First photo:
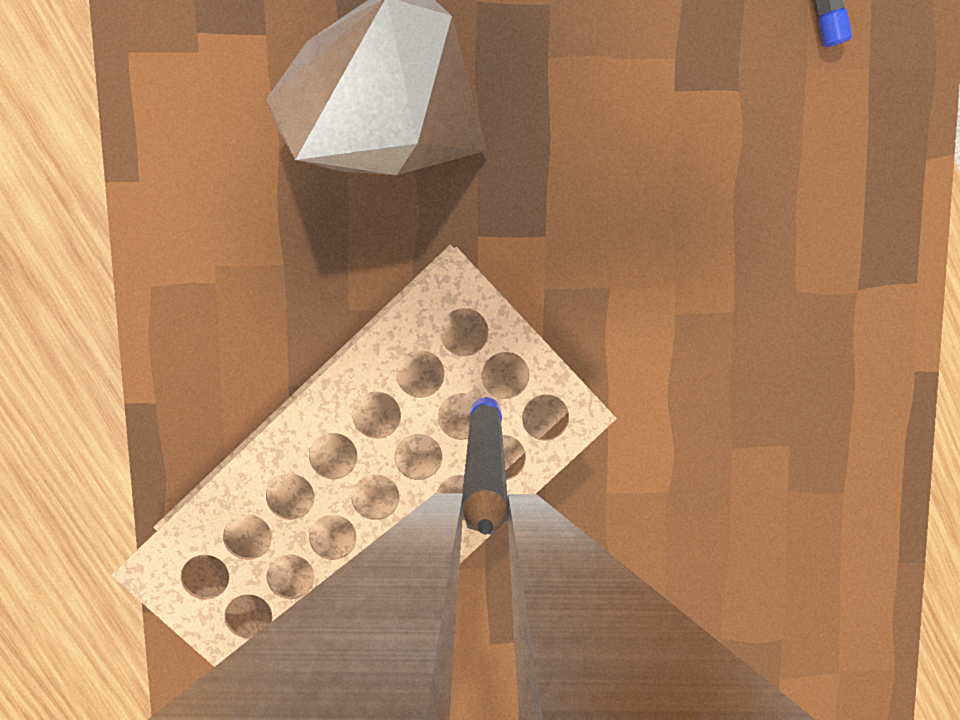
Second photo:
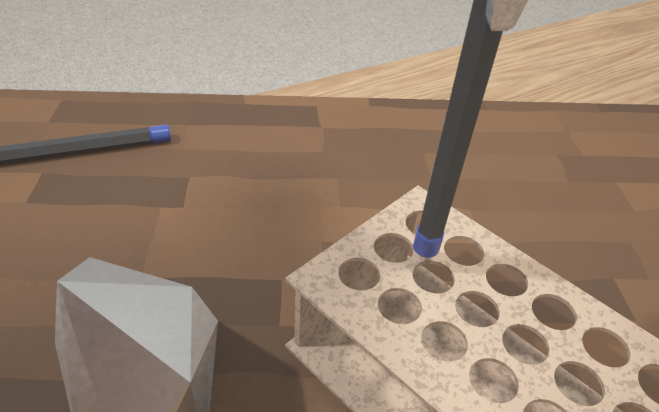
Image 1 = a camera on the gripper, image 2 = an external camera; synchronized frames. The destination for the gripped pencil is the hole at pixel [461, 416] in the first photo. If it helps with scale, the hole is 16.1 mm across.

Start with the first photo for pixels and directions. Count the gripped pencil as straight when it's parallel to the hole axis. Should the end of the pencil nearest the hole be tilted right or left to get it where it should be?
left

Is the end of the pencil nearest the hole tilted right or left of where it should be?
right

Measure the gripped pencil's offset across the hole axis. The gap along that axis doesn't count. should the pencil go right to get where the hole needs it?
no

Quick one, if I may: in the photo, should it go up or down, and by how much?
Down, 3.1 mm

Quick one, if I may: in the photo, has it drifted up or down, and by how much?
Up, 3.1 mm

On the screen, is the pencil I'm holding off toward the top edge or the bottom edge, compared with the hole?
top

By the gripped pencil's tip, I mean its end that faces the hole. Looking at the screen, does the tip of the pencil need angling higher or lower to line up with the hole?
Higher

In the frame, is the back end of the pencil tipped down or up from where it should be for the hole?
up
